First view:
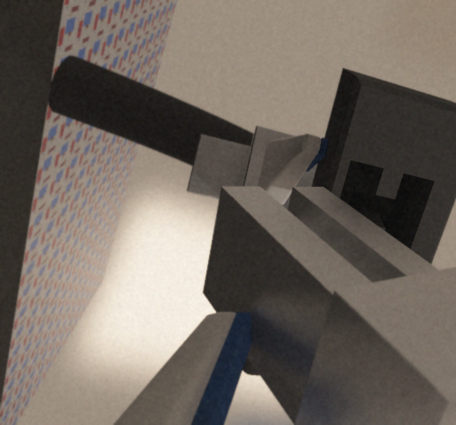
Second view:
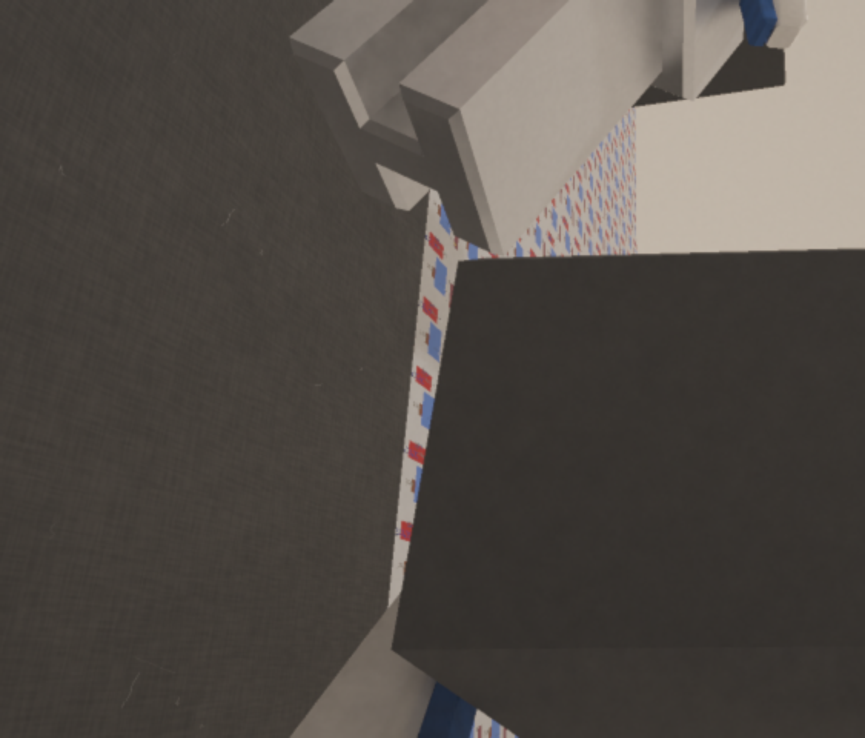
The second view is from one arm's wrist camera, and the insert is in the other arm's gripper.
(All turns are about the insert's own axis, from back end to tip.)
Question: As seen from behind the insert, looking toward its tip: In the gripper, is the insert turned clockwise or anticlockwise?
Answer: clockwise
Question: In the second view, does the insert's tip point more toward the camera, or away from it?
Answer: toward
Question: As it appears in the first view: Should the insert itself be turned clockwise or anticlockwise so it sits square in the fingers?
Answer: anticlockwise
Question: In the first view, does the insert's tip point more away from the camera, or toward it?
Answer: away
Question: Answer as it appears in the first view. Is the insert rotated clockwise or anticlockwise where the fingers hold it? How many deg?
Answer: clockwise, 22.3 deg
